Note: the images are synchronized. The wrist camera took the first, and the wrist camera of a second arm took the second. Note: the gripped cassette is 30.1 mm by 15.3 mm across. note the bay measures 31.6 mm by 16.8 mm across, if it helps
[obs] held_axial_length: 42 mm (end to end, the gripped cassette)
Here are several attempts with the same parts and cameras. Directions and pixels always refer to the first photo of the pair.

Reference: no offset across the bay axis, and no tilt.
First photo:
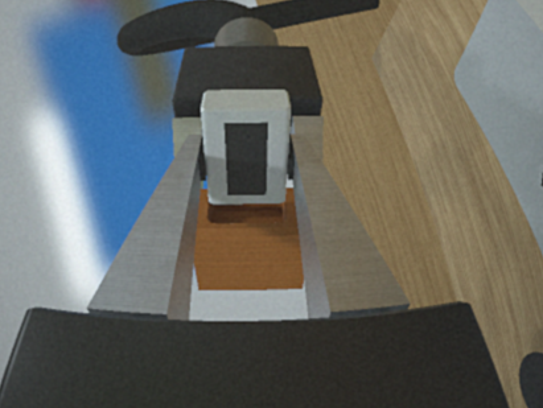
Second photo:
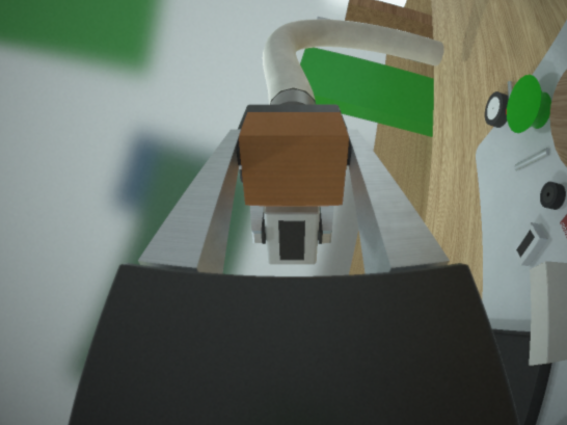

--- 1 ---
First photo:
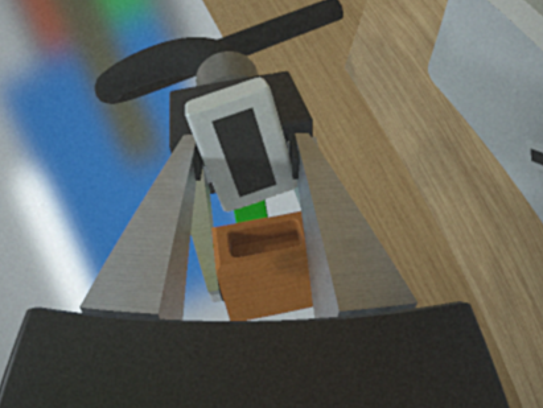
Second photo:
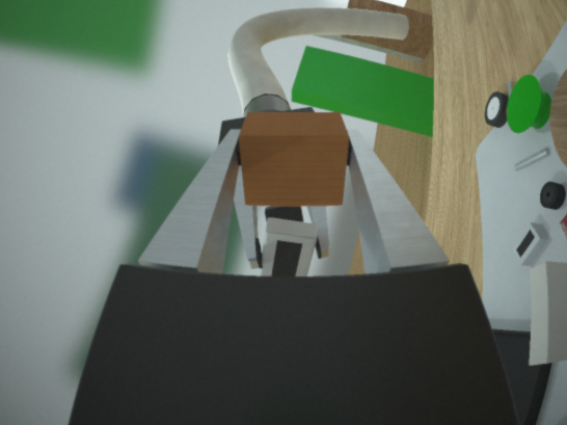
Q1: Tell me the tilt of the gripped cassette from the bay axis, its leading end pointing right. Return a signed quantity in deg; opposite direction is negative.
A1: +9.2
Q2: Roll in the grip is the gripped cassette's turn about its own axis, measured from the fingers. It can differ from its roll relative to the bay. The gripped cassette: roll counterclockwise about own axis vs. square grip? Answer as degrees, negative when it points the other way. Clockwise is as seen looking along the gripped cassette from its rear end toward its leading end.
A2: +8.6
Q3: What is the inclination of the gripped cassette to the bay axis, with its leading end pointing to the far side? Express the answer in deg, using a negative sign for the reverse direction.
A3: -5.1
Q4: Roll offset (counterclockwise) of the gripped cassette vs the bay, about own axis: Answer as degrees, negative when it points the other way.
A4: +2.2
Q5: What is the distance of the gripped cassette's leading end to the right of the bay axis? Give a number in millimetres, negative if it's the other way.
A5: -0.1
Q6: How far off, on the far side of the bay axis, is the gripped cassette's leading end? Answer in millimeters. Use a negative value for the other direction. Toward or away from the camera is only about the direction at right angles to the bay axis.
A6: 0.0

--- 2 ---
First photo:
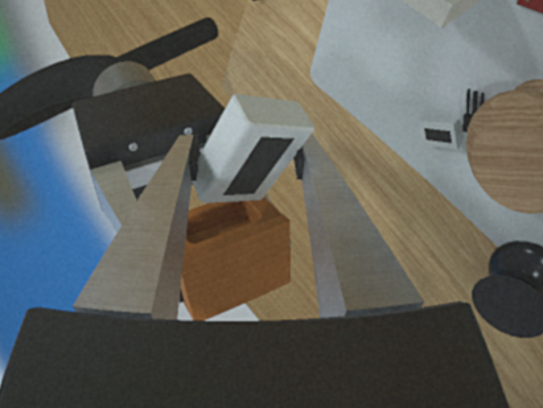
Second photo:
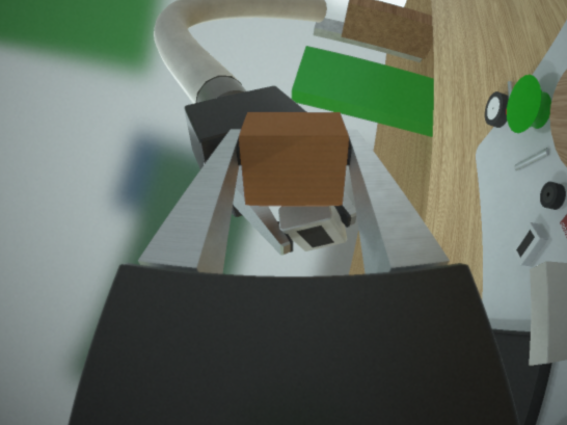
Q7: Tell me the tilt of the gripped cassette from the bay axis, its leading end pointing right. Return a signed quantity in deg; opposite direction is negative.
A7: -27.7
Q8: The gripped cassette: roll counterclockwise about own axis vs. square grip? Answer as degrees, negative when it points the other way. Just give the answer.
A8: +23.6
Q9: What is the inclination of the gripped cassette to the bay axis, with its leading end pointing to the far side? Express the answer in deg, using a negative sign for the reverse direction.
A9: +17.6
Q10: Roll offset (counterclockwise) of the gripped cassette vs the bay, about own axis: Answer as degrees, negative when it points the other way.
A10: -1.3
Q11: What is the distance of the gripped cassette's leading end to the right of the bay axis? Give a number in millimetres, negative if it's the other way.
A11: +4.8
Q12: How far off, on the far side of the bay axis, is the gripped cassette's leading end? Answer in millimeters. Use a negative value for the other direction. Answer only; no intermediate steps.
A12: +6.0

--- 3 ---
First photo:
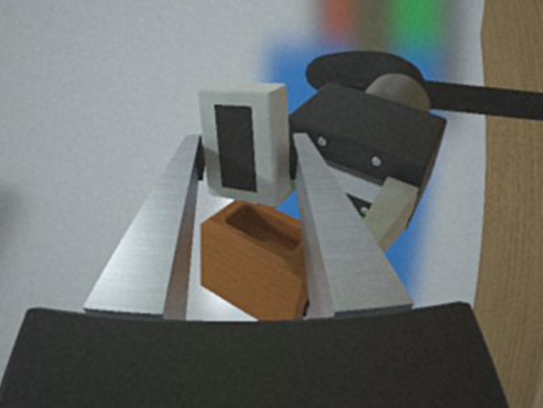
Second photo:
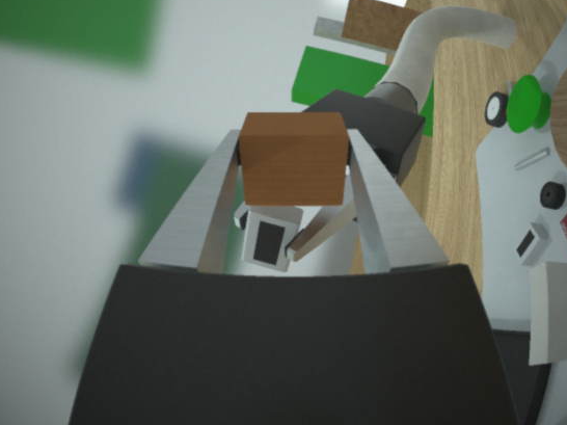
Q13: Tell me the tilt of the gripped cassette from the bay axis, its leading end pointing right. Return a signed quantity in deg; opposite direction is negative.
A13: +8.8
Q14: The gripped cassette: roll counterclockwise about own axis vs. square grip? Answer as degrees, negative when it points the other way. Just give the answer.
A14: -26.5
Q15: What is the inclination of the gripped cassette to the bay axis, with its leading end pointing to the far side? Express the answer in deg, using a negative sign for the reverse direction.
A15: -7.4
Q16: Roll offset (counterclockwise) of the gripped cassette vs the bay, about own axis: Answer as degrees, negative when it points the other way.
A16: +9.5
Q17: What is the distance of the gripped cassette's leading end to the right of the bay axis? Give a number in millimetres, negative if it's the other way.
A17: -8.4
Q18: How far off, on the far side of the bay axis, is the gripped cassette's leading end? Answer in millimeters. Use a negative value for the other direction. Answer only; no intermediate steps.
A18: +2.5

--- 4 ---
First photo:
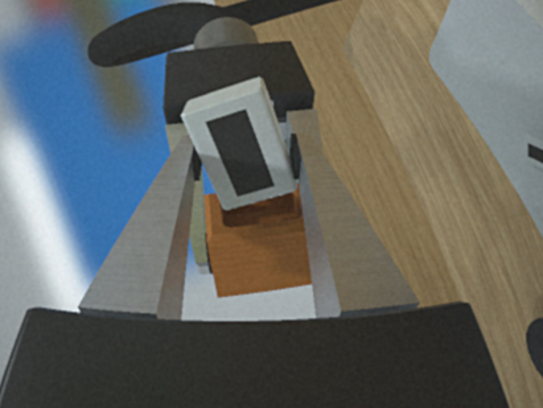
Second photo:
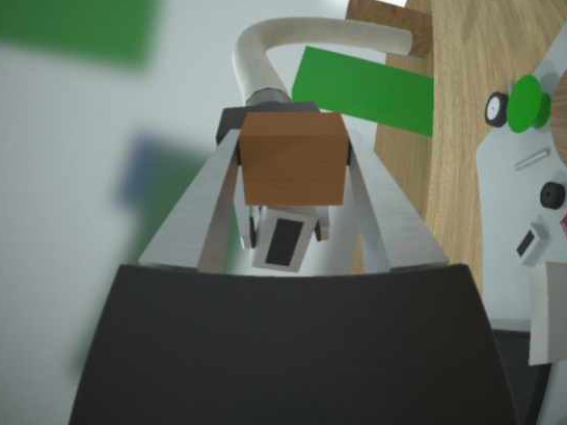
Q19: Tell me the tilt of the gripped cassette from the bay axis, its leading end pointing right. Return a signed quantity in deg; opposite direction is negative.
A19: +16.4
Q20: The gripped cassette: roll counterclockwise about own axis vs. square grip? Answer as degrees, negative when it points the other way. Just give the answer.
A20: -1.6
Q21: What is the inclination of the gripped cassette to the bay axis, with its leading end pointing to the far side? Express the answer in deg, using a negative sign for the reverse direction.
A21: -8.6
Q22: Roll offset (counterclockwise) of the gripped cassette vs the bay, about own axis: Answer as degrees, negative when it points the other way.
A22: -6.7
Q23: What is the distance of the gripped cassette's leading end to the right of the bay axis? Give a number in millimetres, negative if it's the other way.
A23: 0.0
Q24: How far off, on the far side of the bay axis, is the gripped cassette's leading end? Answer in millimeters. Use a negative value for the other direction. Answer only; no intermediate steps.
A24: 0.0
